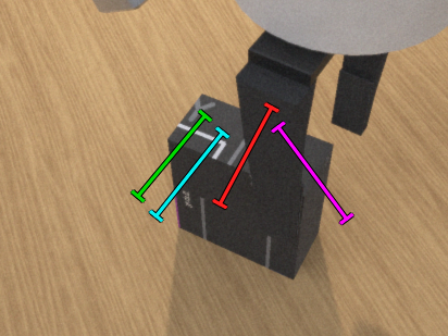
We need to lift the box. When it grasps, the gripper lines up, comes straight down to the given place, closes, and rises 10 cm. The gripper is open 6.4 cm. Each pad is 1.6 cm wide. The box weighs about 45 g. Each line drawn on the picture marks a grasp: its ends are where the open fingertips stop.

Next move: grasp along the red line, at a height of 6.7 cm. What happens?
It's held firmly, and lifts cleanly.
